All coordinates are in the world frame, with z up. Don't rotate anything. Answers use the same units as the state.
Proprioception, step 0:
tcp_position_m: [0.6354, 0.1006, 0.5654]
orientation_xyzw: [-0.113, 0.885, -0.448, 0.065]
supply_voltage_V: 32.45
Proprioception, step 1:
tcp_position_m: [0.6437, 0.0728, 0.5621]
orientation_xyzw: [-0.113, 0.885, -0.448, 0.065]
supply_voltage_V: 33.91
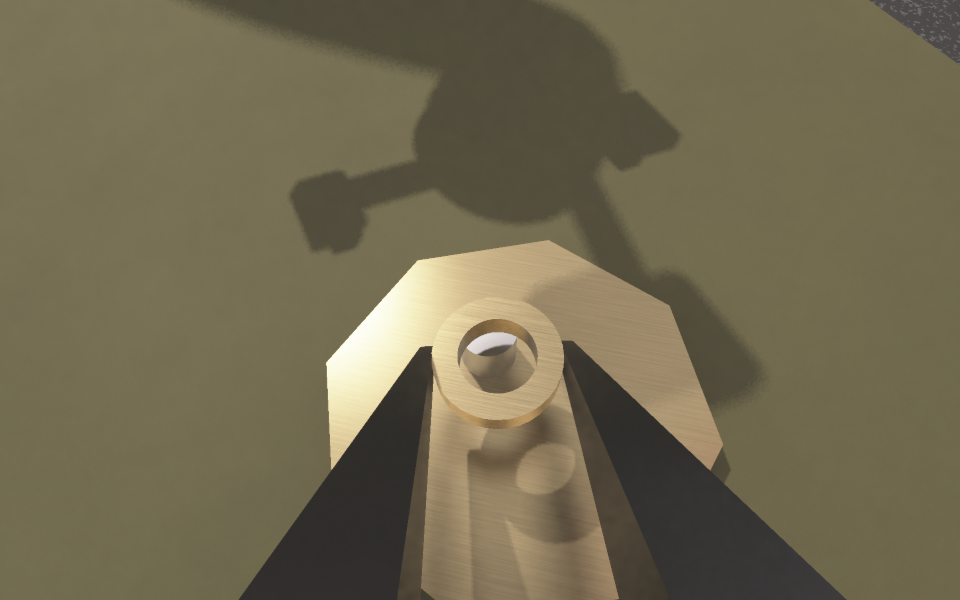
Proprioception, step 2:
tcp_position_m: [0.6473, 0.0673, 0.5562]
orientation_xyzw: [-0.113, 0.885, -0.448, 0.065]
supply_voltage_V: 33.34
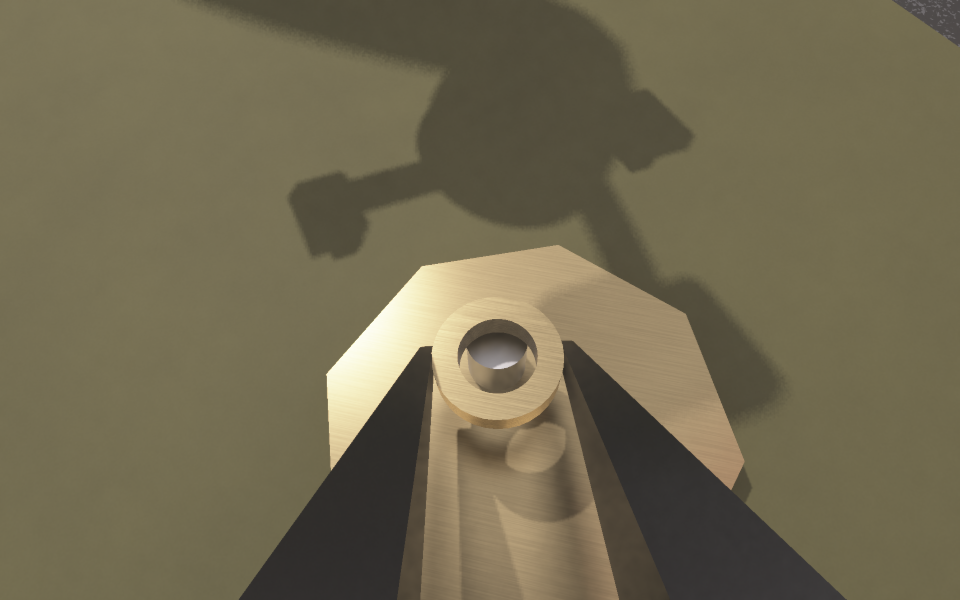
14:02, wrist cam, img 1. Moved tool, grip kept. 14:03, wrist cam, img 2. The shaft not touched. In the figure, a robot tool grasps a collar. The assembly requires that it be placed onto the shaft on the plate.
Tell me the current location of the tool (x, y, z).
[0.6473, 0.0673, 0.5562]
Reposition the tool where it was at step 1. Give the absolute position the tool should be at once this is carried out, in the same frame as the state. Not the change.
[0.6437, 0.0728, 0.5621]
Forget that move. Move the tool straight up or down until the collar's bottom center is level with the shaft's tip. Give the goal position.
[0.6473, 0.0673, 0.5540]
